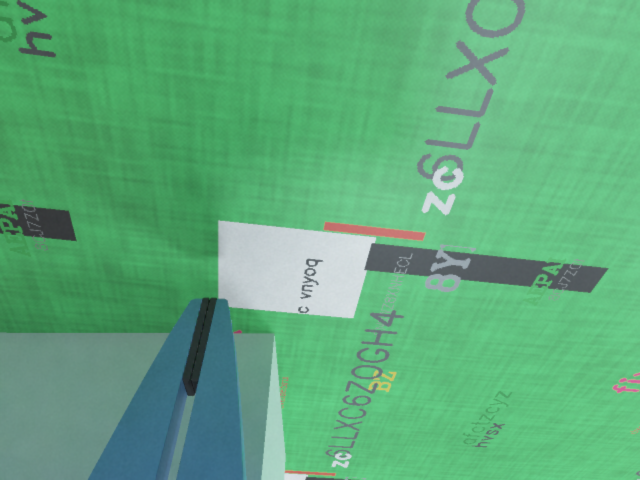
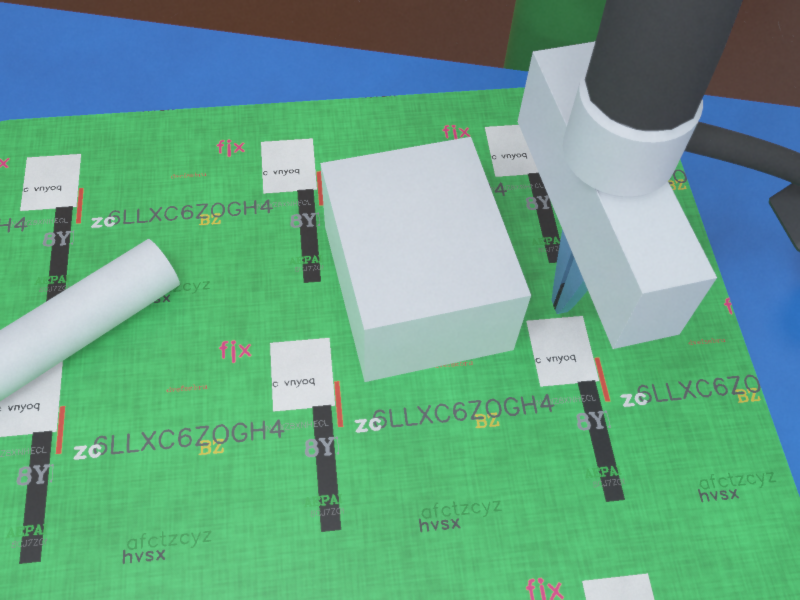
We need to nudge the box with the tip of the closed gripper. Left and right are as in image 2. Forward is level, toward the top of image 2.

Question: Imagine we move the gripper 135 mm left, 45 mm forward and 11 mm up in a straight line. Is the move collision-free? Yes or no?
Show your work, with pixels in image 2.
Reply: Path of the gripper's tip: (559, 307) to (335, 230)
Height above the table: 15 mm to 26 mm
After 33 mm, a finger hits the box at (504, 226).
Answer: No
